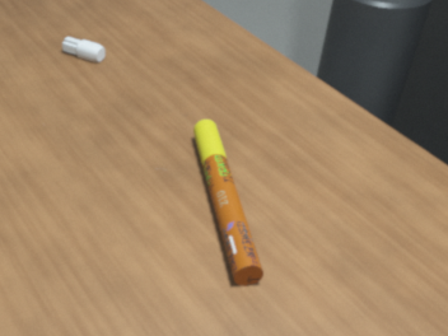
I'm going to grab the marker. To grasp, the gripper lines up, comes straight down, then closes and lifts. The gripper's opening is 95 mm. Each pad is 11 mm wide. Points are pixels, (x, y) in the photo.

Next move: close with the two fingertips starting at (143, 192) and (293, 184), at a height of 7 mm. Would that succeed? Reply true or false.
true
